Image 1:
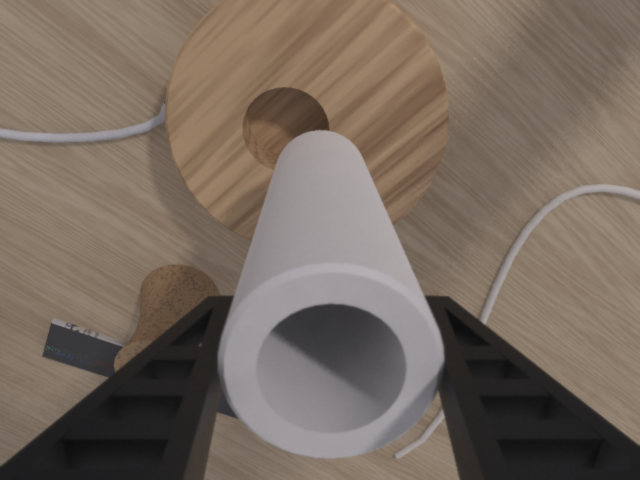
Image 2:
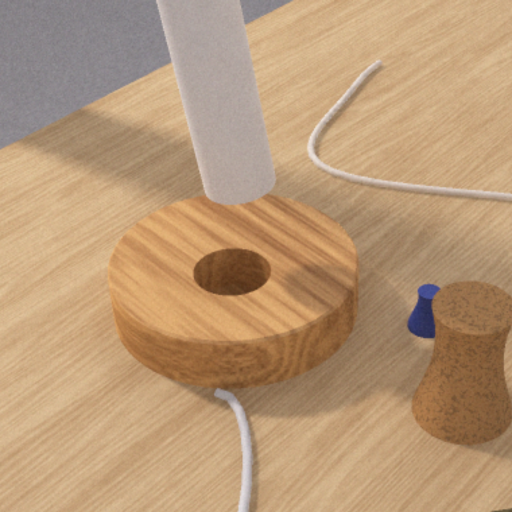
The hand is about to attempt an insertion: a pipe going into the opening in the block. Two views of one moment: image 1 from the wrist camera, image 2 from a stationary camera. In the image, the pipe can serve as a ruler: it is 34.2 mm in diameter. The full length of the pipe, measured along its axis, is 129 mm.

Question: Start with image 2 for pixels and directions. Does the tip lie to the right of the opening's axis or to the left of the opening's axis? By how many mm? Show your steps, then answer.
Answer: Tip at [240, 184], opening at [232, 271]
Gap along the axis ≈ 40.3 mm
Pushed straight in, it lands at [243, 253]
Its miss has a component of 12.8 px right
Scale that way ≈ 2.04 px/mm
Offset = 12.8 / 2.04 = 6.3 mm
Answer: Right, 6.3 mm
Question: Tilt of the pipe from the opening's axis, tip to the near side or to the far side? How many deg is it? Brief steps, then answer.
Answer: If it were straight, the pipe would be seen about 57° from end-on
It's seen about 59° from end-on
Its rear end leans 59 - 57 = 2° to the far side, so its tip points to the near side
Answer: Near side, 2°
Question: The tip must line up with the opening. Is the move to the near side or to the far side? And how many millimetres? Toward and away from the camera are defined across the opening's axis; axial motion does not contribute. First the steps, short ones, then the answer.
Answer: Image 2: tip at [240, 184], opening at [232, 271]
Image 1: tip at [320, 176], opening at [286, 131]
Let g be the gap along the axis, d the offset away from image 2's camera, and s the offset to the right in image 2
s ≈ 6.2 mm
In image 2 it looks 40.8 mm out along the axis: 0.79 g + 0.61 d = 40.8
In image 1 it looks 15.7 mm across the axis (right is positive): 0.96 d + 0.29 s = 15.7
Solving: g = 40.5 mm, d = 14.5 mm
Answer: Near side, 14.5 mm
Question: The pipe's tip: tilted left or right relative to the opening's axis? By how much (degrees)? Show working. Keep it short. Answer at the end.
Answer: Tip at [240, 184]
50 mm back along its center line: [218, 89]
If it were straight, that would be at [235, 89]
The difference has a component of 16.8 px left
At about 2.26 px/mm, that's 16.8 / 2.26 = 7.4 mm
Its rear end leans asin(7.4 / 50) = 9° that way, so its tip points right
Answer: Right, 9°
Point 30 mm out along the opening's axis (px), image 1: [281, 154]
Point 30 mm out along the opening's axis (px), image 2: [229, 220]
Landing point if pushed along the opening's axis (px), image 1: [320, 142]
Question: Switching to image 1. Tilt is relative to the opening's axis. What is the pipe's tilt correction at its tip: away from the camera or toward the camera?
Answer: The tip needs 9° toward the camera.
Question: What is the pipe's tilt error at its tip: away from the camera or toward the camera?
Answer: The tip is off by 9° away from the camera.
